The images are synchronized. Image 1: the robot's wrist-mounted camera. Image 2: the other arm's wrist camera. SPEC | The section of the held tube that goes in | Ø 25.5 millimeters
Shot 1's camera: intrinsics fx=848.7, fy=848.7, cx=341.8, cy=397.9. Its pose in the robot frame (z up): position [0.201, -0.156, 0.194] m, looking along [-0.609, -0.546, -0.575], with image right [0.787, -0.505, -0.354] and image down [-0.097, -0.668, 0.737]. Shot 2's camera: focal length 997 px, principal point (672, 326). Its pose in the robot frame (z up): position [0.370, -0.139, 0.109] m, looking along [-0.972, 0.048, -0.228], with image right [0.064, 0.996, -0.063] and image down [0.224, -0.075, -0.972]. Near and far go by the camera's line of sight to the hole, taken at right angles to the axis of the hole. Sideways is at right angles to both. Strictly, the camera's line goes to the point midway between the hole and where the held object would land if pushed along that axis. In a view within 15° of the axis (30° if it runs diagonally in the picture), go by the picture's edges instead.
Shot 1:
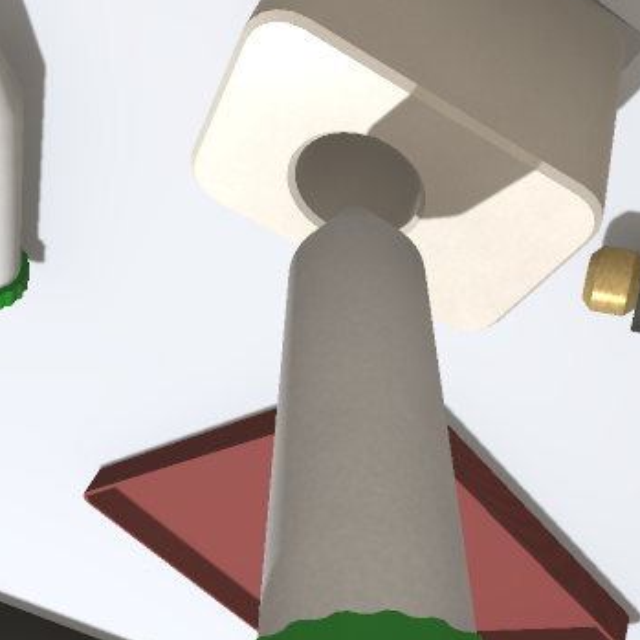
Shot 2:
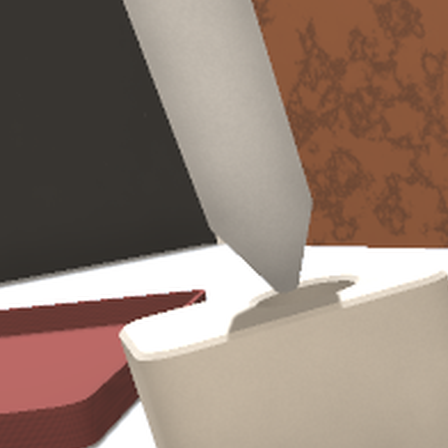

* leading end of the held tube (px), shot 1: (355, 219)
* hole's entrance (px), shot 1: (355, 191)
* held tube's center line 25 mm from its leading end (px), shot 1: (357, 285)
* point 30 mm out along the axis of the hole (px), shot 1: (314, 299)
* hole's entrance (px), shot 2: (305, 290)
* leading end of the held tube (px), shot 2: (286, 286)
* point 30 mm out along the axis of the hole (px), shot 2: (274, 178)
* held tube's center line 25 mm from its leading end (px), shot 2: (259, 205)
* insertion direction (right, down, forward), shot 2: [0.16, 0.94, 0.29]
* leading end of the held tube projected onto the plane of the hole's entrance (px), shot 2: (288, 290)
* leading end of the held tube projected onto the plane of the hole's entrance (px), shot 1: (356, 215)

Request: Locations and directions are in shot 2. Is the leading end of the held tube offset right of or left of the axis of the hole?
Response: left

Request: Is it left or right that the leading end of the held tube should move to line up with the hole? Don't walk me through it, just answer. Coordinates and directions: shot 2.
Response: right

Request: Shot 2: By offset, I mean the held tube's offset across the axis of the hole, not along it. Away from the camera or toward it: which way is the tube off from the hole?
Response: away

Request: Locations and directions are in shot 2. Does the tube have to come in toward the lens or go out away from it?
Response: in

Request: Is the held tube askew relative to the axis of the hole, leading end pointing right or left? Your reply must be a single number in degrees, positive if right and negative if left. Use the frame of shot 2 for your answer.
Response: 3

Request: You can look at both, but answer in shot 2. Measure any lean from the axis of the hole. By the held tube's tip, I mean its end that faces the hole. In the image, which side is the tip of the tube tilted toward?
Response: Right

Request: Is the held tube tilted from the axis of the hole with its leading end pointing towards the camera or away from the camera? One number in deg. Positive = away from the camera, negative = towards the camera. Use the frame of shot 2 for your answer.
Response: 21

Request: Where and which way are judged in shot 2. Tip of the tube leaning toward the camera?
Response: No

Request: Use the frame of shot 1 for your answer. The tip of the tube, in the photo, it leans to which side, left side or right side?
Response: left
